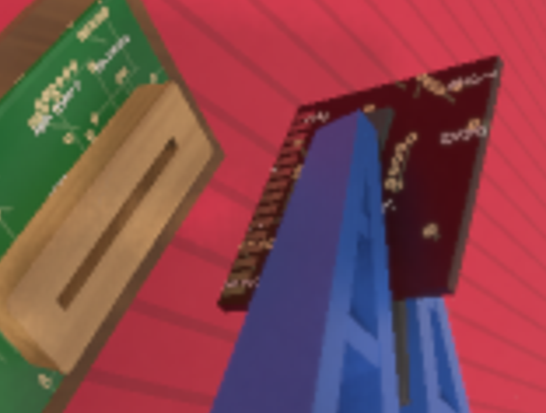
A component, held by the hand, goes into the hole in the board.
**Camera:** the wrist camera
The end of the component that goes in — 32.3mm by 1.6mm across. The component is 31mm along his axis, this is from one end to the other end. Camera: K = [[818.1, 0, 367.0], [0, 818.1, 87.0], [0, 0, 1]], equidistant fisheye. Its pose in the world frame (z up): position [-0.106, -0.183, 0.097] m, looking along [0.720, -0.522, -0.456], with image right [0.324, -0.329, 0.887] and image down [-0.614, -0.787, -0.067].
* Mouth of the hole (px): (121, 218)
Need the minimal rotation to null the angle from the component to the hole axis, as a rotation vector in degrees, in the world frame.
[11, 0, 0]
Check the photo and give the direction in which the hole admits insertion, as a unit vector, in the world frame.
[0.00, 0.00, -1.00]
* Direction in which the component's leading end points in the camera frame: [-0.81, 0.21, 0.54]
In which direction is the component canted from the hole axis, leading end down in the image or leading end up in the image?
Down
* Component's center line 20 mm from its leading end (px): (392, 178)
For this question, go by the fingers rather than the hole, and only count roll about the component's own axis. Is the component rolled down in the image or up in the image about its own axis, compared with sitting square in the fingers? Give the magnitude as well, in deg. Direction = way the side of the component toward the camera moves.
0°
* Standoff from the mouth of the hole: 22.9 mm
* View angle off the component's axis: 48°
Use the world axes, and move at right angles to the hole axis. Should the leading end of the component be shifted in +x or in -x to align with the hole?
-x
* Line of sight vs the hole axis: 45°
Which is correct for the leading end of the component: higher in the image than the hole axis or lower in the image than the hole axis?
Higher
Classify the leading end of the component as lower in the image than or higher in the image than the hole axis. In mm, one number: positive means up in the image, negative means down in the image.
2.7
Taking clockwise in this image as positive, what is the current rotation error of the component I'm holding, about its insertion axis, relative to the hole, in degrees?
-8°
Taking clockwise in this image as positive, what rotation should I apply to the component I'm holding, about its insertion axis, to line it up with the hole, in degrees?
+8°
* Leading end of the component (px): (262, 202)
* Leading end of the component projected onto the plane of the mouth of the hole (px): (134, 200)
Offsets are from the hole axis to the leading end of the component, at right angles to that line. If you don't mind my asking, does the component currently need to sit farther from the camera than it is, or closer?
closer
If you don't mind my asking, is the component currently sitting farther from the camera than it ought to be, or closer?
farther
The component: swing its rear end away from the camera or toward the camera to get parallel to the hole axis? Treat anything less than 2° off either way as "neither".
Away
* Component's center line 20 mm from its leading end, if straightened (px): (404, 202)
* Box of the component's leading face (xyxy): [215, 107, 303, 312]
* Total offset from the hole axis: 3.7 mm
